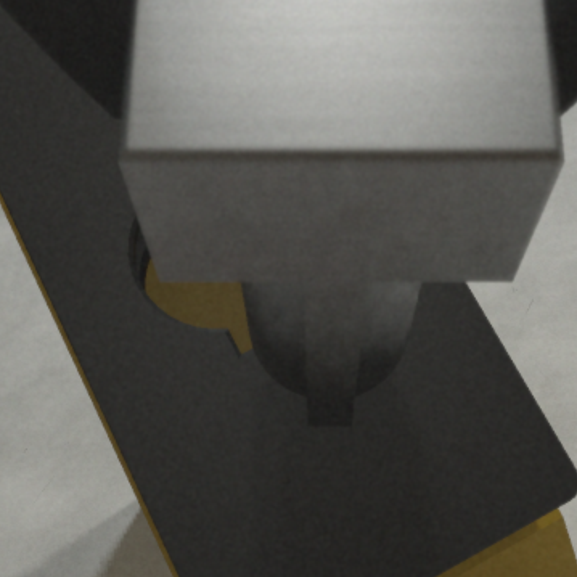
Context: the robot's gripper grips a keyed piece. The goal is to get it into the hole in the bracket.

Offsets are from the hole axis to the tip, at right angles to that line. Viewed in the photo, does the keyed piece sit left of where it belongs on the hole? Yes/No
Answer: No

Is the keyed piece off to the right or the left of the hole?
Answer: It's off to the right.

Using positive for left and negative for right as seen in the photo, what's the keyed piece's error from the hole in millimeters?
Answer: -24 mm

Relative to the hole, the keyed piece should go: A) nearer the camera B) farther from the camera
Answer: B

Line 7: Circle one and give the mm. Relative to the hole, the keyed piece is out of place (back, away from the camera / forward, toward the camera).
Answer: Forward, toward the camera, 20 mm

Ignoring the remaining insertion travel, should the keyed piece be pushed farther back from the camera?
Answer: Yes.

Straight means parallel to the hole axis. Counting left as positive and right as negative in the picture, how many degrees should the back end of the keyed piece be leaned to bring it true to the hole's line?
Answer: -2°

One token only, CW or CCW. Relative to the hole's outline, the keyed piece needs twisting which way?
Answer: CCW

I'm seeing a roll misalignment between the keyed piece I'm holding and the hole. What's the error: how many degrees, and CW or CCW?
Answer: 28° CW

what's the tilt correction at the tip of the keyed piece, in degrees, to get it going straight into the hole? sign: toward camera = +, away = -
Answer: -4°
